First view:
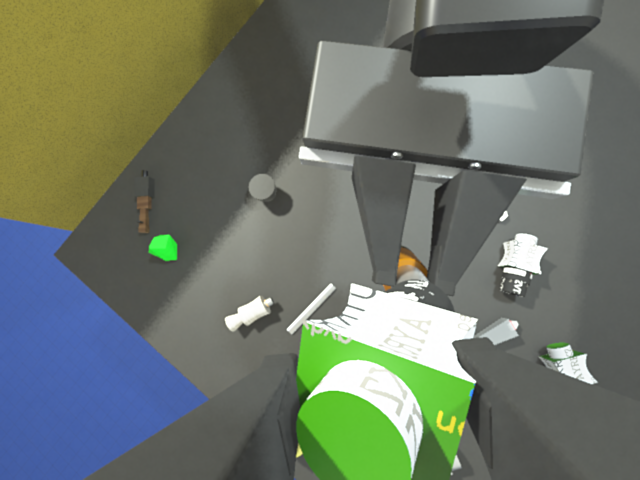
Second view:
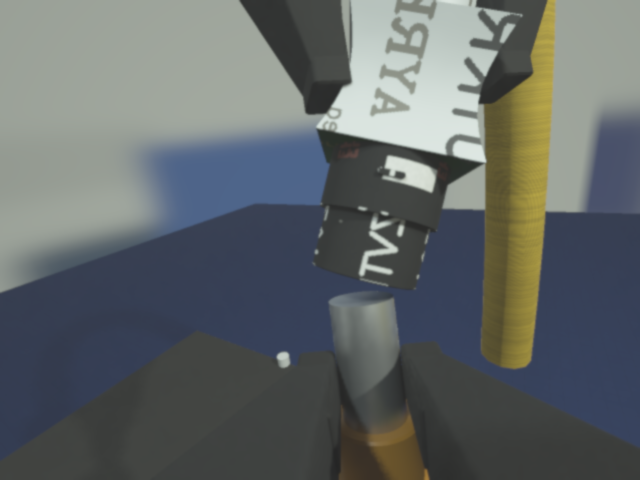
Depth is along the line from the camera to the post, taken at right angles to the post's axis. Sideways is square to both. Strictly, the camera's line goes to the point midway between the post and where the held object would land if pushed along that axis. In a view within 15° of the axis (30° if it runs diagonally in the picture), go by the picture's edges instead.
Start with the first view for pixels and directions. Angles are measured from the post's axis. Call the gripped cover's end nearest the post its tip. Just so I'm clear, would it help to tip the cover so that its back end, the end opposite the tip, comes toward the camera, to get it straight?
No
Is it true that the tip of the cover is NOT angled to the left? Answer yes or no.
yes
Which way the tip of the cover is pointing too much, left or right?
It points too much to the right.
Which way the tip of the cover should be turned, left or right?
It should be turned to the left.
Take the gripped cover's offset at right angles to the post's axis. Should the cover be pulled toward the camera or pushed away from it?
pulled
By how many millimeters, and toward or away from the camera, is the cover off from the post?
1.3 mm away from the camera.
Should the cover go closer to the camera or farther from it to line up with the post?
Closer
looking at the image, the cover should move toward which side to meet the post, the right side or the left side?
the right side
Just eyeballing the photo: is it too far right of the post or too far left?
It's too far left.
